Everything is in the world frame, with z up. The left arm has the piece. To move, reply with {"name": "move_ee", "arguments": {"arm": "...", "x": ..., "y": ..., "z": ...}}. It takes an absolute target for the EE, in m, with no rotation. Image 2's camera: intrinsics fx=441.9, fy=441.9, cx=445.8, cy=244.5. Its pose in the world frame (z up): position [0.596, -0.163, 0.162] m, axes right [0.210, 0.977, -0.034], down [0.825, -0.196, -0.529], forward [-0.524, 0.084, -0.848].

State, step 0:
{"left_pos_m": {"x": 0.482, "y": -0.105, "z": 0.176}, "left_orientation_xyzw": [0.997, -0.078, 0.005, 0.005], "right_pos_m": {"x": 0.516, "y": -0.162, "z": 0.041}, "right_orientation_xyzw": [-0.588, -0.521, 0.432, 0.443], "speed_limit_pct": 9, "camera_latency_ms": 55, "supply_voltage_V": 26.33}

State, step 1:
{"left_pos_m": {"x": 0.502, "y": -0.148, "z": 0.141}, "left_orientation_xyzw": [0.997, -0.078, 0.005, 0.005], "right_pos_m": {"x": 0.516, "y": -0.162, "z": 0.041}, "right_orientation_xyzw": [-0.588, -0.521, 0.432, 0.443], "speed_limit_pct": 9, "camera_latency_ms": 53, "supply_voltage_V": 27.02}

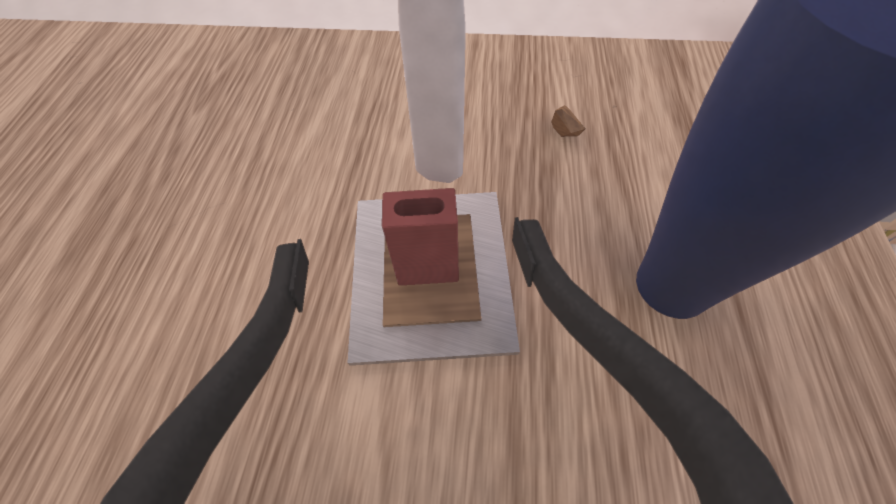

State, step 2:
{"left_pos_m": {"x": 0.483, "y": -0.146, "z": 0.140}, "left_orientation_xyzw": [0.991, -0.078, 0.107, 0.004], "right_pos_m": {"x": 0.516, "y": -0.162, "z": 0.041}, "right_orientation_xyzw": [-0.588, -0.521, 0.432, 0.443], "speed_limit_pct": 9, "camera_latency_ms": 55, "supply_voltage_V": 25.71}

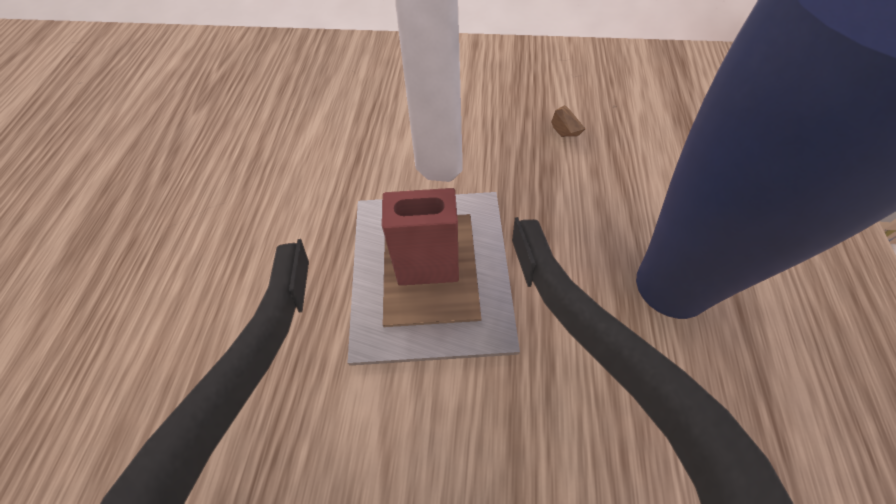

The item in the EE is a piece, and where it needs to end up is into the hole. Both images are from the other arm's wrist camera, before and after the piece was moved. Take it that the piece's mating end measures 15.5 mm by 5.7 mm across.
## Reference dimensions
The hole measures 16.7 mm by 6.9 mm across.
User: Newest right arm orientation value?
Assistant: [-0.588, -0.521, 0.432, 0.443]
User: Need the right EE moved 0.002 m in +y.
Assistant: {"name": "move_ee", "arguments": {"arm": "right", "x": 0.516, "y": -0.160, "z": 0.041}}
